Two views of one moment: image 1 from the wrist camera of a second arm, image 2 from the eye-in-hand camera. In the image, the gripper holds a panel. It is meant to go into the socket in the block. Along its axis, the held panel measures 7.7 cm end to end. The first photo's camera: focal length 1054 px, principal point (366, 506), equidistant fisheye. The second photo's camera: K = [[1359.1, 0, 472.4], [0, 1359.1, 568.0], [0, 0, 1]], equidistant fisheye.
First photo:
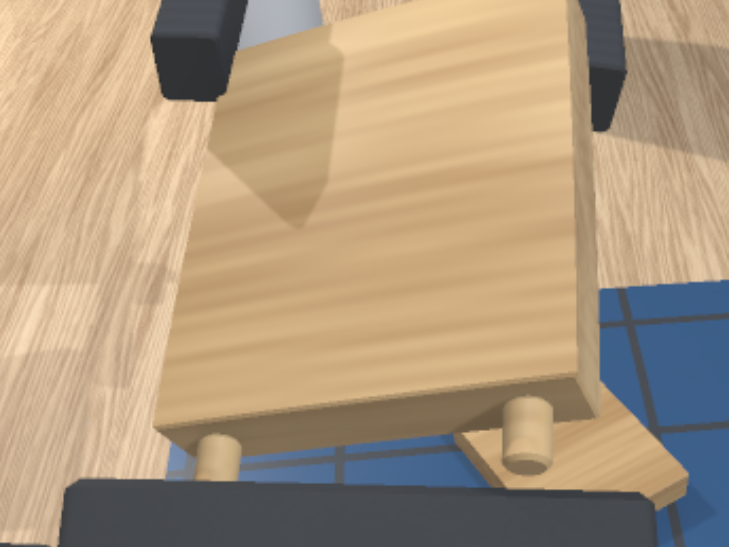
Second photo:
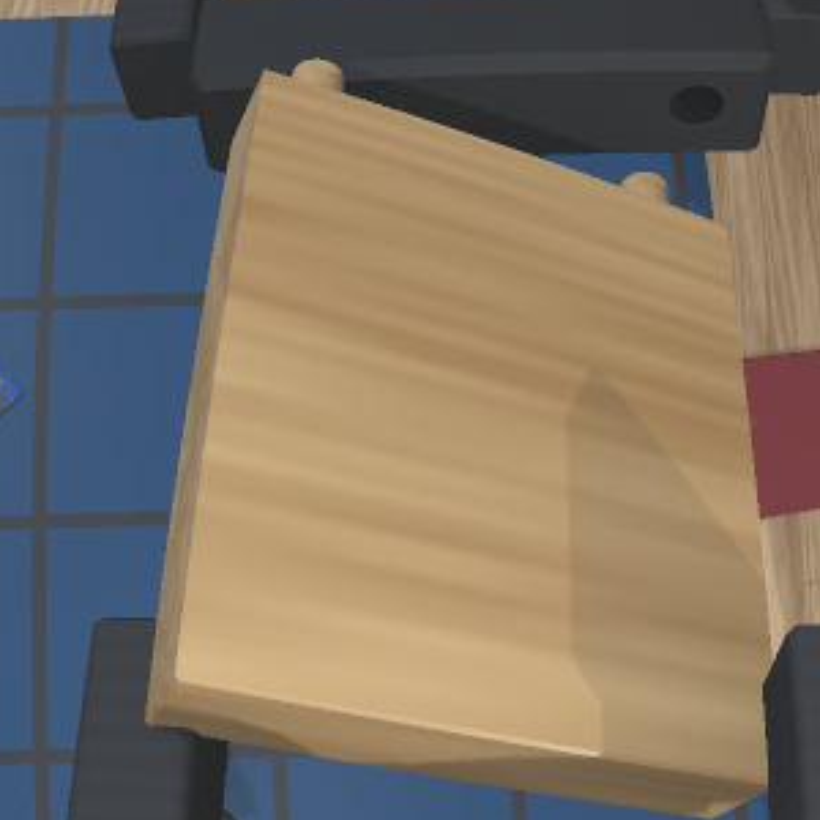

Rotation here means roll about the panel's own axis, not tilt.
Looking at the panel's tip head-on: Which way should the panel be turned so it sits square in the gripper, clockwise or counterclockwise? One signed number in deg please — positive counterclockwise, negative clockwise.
-25
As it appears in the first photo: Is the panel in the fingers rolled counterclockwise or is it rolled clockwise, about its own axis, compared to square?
counterclockwise
